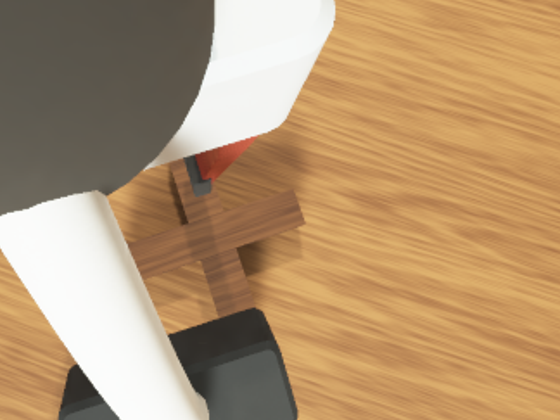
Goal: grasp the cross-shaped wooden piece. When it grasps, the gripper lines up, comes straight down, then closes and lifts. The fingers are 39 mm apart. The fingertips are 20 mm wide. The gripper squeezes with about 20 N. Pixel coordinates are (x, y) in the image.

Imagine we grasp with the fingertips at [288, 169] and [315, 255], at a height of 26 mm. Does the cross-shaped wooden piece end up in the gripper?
No.
